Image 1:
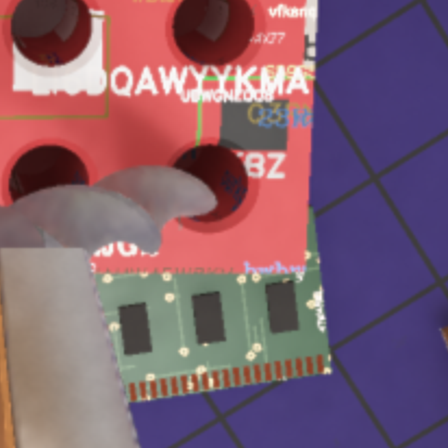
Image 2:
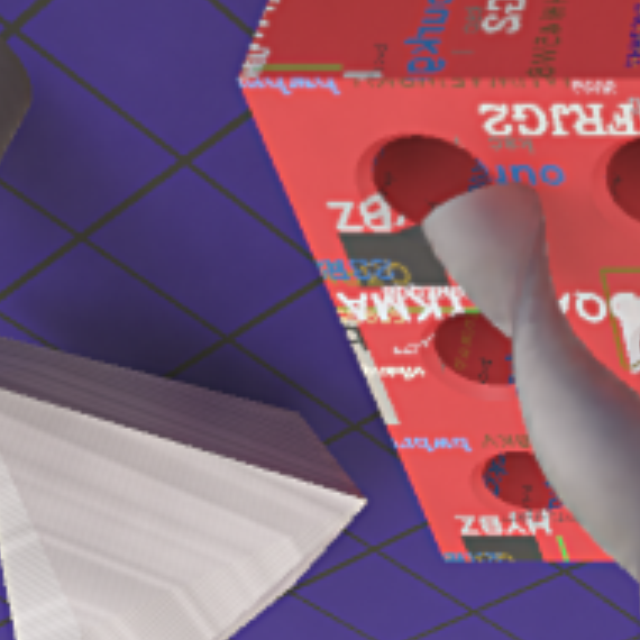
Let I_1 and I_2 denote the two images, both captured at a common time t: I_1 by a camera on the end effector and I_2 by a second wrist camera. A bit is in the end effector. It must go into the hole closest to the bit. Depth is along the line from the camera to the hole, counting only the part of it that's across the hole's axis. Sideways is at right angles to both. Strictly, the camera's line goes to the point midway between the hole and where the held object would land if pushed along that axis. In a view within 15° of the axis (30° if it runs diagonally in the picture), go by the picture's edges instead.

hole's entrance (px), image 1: (210, 185)
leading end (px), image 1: (176, 197)
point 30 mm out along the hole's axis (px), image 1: (262, 242)
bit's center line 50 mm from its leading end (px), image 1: (65, 237)
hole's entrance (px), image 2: (430, 192)
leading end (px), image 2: (479, 208)
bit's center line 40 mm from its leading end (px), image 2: (627, 493)
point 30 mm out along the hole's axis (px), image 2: (377, 396)
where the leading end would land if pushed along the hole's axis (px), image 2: (484, 186)
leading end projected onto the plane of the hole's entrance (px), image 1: (172, 191)
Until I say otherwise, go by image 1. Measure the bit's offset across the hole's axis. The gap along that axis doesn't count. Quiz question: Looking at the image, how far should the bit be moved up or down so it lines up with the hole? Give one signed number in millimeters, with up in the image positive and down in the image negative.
+0.9 mm
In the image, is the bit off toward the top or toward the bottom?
Bottom
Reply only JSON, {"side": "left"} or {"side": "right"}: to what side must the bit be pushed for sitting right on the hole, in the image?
{"side": "right"}
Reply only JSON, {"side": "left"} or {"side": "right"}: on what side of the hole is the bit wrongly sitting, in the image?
{"side": "left"}
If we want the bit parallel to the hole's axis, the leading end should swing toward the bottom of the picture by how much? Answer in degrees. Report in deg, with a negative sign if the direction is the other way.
-8
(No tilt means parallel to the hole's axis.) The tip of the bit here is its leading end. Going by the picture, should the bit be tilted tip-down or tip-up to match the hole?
tip-up
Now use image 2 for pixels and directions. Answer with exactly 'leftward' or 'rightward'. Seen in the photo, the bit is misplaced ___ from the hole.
rightward
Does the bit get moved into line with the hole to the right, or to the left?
left
